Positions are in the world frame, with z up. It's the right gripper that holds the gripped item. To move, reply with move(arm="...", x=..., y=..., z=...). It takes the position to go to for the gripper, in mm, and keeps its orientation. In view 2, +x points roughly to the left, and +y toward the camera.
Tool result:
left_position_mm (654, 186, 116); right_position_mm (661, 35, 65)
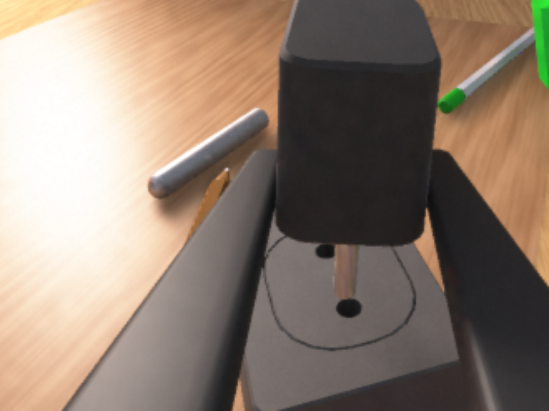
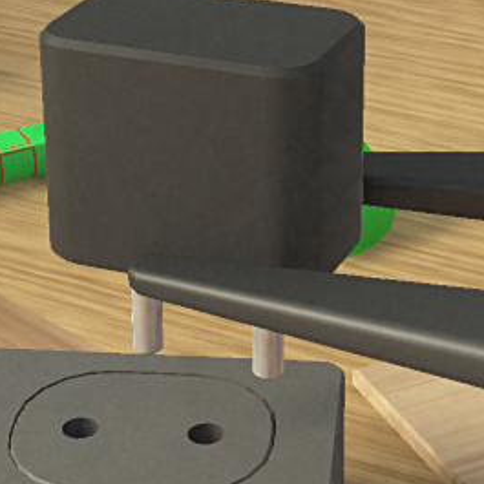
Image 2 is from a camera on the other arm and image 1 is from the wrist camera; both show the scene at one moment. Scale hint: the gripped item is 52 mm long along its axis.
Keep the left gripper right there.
move(arm="left", x=654, y=186, z=116)

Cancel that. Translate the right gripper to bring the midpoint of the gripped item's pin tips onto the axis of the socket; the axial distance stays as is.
move(arm="right", x=671, y=33, z=65)
